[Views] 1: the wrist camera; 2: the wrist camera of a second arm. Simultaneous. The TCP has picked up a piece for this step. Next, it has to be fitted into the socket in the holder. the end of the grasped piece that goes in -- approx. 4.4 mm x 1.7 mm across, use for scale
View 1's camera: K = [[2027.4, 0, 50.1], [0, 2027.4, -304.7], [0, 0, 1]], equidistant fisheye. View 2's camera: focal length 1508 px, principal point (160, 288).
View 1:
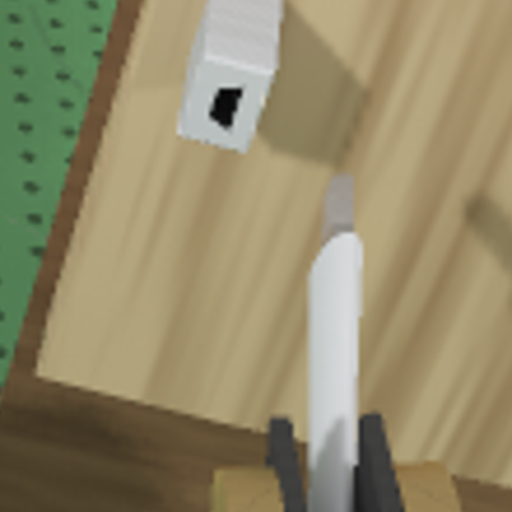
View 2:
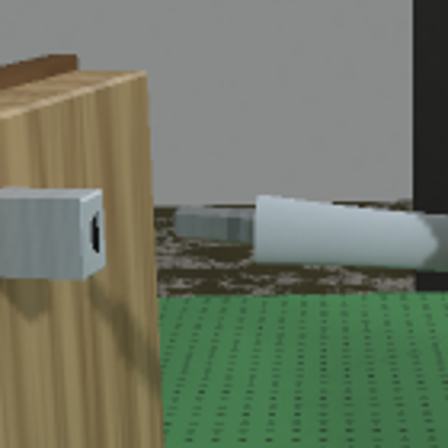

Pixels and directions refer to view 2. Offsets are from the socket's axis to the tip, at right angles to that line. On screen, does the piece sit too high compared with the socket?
Yes
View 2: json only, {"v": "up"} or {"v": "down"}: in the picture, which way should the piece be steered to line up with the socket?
{"v": "down"}
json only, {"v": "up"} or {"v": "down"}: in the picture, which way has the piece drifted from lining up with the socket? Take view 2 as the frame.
{"v": "up"}
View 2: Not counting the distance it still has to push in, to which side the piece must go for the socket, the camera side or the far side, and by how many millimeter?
To the camera side, 11.0 mm.
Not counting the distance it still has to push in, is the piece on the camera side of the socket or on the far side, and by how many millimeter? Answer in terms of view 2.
On the far side, 11.0 mm.
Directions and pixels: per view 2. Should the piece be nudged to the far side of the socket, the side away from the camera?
No
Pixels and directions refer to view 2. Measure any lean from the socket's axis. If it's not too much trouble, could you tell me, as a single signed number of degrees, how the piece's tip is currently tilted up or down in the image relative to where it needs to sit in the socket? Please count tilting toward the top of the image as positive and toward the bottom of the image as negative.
+3°
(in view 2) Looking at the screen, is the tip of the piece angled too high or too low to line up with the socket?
Too high
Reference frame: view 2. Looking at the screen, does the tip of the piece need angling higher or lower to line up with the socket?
Lower
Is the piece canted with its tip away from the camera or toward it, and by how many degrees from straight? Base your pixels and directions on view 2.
Tip toward the camera, 3°
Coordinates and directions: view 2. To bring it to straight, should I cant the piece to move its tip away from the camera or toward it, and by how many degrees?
Tip away from the camera, 3°
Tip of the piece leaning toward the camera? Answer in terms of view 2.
Yes
